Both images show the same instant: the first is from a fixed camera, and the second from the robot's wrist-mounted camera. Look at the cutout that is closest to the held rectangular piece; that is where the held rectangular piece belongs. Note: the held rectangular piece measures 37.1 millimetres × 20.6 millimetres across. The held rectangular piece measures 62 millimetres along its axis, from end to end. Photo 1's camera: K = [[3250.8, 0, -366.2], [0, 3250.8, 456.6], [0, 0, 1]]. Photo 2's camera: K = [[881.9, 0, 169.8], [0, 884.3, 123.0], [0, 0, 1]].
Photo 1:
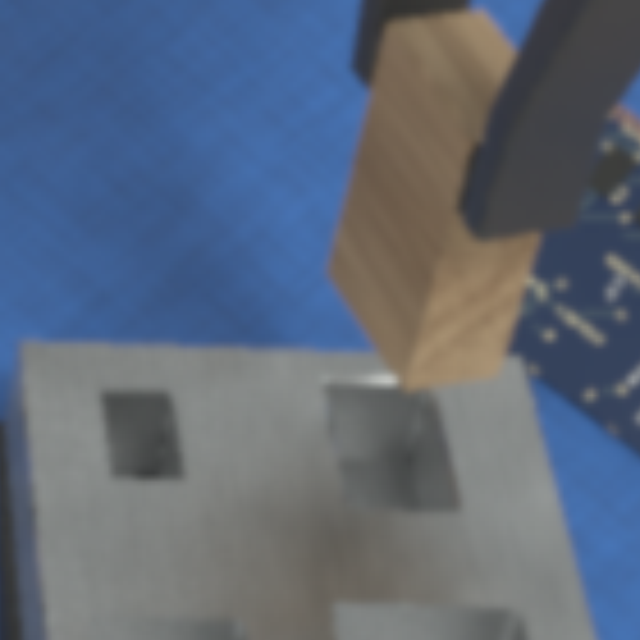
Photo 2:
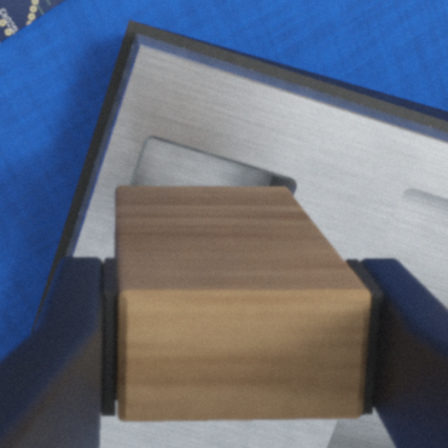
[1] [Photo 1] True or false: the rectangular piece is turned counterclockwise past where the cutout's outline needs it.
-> True

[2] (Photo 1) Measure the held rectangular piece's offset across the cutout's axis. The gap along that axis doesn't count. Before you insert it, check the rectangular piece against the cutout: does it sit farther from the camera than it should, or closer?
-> Farther

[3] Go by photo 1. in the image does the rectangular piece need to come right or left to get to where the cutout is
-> right
